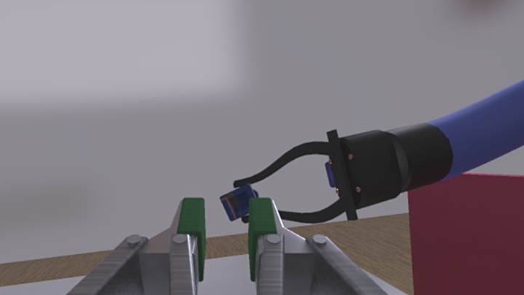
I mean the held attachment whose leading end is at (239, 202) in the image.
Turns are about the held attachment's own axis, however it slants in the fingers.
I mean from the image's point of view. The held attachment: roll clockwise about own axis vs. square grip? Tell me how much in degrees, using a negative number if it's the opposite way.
-11.8
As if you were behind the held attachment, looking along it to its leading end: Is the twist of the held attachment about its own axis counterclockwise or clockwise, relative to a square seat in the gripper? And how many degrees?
11.8° clockwise
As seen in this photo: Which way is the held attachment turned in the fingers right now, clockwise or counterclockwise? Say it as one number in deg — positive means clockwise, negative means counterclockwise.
-11.8
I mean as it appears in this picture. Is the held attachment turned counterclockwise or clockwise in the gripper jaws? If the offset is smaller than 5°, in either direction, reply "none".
Counterclockwise
